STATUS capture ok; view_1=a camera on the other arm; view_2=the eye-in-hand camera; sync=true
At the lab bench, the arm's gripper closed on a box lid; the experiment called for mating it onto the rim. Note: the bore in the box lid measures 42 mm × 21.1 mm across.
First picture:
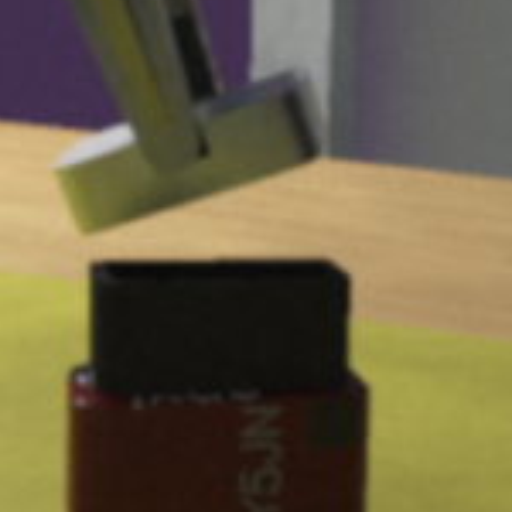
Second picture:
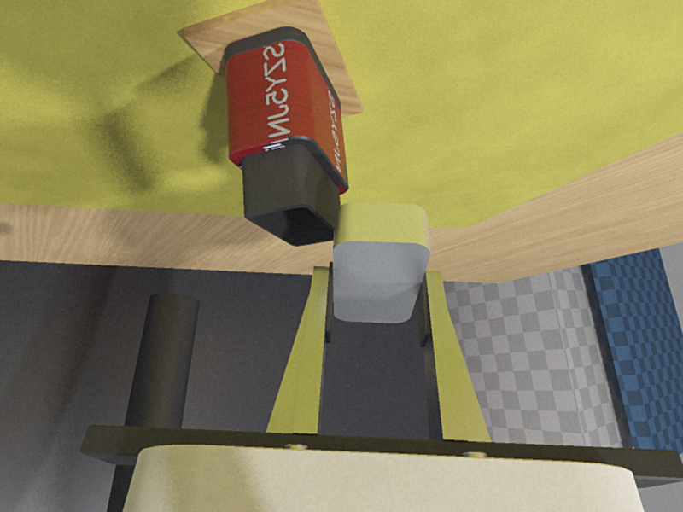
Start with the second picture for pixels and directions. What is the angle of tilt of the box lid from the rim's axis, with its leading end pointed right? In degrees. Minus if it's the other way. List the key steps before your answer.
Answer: Leading end at (375,251)
10 mm back along its center line: (376,279)
If it were straight, that would be at (379,283)
The difference has a component of 4.2 px left
At about 3.37 px/mm, that's 4.2 / 3.37 = 1.2 mm
Its rear end leans asin(1.2 / 10) = 7° that way, so its leading end points right
=> 7
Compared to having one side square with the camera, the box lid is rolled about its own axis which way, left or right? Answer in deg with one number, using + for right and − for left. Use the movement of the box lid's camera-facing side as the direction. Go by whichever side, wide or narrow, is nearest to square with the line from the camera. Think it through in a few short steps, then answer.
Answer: Across its leading end, its midline runs from (335,250) to (416,253)
Square to the camera, that would run from (335,251) to (416,251)
So it's rolled about 4° right
=> 4
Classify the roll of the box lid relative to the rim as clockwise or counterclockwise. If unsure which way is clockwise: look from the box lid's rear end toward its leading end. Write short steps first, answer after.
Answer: Across its leading end, its midline runs from (335,250) to (416,253)
Matched to the rim, that would run from (337,256) to (416,246)
So it's rolled about 17° clockwise
=> Clockwise
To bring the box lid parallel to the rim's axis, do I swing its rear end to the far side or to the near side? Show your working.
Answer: If it were straight, the box lid would be seen about 76° from end-on
It's seen about 55° from end-on
Its rear end leans 76 - 55 = 21° to the near side, so its leading end points to the far side
=> Far side
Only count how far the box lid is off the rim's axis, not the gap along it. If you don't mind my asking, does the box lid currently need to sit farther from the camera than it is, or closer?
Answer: farther
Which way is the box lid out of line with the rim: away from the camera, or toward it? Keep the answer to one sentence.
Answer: It is out of line toward the camera.
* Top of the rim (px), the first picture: (219,269)
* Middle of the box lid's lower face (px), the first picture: (207,183)
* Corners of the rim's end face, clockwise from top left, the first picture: (88,260), (327,256), (355,278), (96,283)
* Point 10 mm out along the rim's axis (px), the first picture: (220,208)
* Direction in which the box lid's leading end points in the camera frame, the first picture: [0.32, 0.91, 0.25]
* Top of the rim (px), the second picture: (299,228)
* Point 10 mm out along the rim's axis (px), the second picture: (301,258)
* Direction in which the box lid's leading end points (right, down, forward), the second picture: [0.04, -0.83, 0.56]
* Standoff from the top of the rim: 11.3 mm
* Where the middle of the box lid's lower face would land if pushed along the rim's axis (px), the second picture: (371,216)
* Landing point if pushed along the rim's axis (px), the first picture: (206,245)
